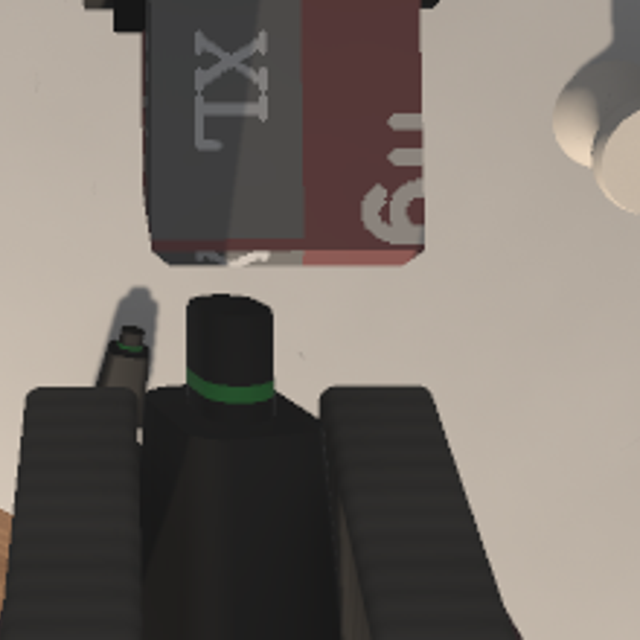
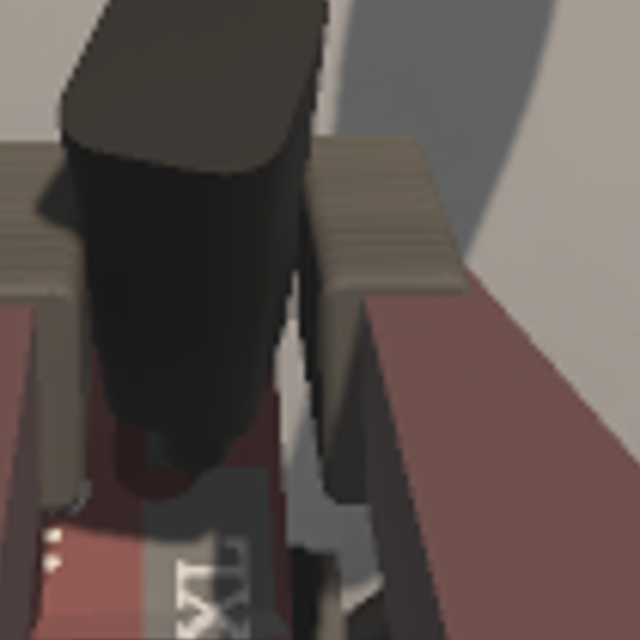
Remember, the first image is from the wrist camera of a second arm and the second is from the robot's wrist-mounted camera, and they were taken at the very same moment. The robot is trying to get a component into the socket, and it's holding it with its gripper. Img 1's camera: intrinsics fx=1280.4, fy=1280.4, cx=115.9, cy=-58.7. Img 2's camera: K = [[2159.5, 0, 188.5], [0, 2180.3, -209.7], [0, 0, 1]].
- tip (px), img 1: (229, 304)
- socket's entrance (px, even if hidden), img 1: (263, 233)
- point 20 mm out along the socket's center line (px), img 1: (266, 522)
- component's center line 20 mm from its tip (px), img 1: (231, 603)
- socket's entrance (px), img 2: (158, 447)
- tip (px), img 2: (198, 427)
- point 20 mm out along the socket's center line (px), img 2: (153, 227)
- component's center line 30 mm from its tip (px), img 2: (197, 70)
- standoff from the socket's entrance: 4.5 mm
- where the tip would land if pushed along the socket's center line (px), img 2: (199, 474)
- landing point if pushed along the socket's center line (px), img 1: (228, 238)
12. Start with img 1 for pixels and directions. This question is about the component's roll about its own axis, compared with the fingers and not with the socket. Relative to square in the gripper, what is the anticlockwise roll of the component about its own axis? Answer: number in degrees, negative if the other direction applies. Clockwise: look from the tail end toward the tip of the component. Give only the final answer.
-17
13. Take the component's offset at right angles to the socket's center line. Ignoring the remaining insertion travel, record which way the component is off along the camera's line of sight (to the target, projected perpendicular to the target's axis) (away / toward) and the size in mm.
Toward, 2.5 mm
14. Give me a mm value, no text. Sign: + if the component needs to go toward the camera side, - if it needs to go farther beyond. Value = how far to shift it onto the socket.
-2.5
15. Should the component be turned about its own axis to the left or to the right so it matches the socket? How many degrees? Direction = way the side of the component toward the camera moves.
left, 17 degrees
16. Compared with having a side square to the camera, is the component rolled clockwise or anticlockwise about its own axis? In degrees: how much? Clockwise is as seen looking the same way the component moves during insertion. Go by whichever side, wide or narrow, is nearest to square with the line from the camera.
clockwise, 21 degrees
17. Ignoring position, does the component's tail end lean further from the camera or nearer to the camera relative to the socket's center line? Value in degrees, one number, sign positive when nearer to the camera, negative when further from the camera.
0
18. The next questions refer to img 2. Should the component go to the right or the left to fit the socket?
It should go to the left.
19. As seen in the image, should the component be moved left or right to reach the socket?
Left
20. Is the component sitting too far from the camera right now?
No
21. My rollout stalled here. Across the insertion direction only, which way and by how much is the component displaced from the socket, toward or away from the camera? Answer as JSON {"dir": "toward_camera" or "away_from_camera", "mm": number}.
{"dir": "toward_camera", "mm": 2.2}
